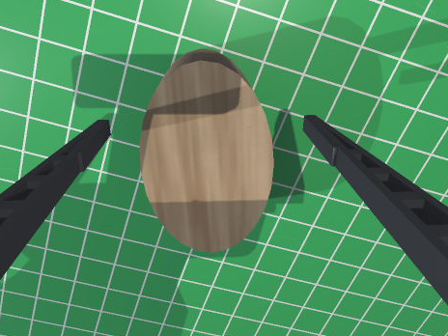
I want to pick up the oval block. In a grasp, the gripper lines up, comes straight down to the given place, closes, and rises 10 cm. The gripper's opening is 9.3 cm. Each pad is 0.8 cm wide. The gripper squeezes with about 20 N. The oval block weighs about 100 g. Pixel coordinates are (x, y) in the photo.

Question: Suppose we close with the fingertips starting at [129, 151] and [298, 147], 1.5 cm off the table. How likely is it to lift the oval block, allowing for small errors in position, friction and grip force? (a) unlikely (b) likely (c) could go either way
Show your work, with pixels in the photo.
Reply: Way in: clear.
The fingers overlap it by 1.5 cm from their tips.
Width at the pads: 6.4 cm
Once gripped, the pads press on it head-on.
Weight: about 100 g
Center of mass: [206, 149], 0.1 cm horizontally from the middle of where it's gripped
The pads can hold that.
Answer: b
